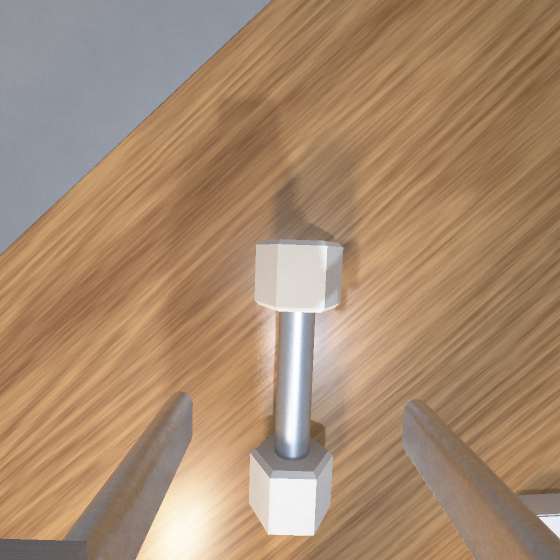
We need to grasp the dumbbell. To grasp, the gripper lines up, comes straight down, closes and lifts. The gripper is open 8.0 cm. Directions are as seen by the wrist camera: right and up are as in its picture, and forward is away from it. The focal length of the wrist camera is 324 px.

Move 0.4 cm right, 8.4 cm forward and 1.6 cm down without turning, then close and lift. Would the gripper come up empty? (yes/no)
yes

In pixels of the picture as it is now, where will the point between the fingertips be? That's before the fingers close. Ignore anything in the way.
(296, 388)

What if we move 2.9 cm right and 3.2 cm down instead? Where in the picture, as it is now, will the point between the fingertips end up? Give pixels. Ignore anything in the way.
(374, 504)

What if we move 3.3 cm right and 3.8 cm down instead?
(384, 520)
